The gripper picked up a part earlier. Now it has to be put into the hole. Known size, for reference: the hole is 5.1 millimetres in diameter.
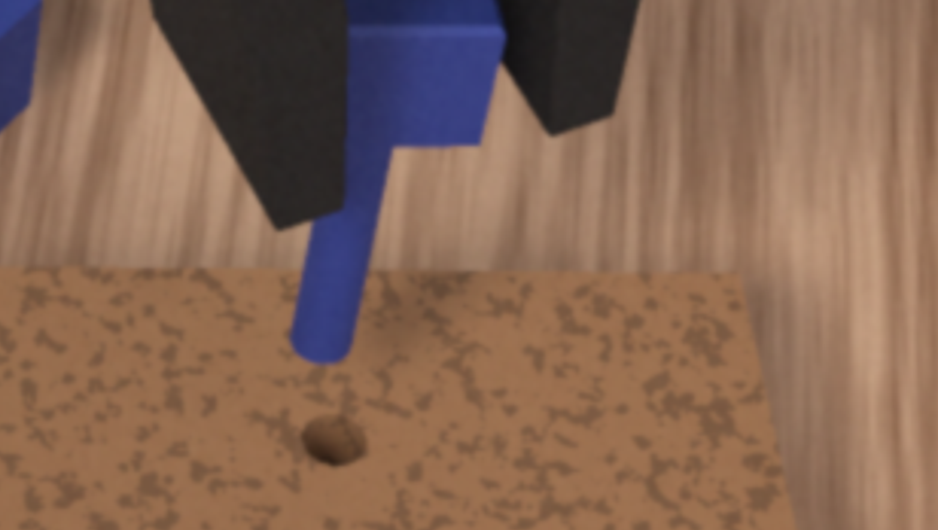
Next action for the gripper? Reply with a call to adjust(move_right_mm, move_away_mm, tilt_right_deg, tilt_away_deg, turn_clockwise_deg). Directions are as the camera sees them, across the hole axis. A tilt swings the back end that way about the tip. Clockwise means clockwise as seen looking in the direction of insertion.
adjust(2.5, -0.3, 0, 0, 0)

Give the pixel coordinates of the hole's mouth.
(334, 440)

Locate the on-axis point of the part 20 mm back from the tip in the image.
(357, 160)

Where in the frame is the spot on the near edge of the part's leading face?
(316, 363)

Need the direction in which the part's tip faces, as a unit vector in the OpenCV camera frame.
[-0.15, 0.69, 0.70]

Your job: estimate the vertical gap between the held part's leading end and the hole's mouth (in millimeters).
10.8

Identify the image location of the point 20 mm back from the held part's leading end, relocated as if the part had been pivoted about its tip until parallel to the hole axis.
(357, 160)
